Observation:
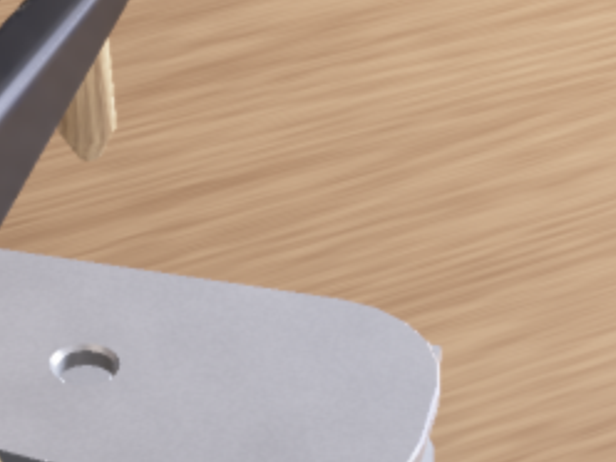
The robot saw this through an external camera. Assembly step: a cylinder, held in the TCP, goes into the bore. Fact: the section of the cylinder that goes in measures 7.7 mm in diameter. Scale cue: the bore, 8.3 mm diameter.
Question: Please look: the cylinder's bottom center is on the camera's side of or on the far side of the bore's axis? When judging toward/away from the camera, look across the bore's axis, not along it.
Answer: Far side
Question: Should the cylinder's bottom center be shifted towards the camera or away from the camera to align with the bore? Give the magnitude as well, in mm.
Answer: 3.2 mm towards
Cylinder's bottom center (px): (89, 153)
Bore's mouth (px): (85, 364)
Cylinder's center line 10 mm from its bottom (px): (83, 92)
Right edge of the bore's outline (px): (114, 363)
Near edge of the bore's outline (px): (85, 382)
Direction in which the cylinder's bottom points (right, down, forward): [0.07, 0.73, 0.68]
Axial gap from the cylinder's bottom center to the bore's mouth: 32.6 mm
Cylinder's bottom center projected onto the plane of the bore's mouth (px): (94, 350)
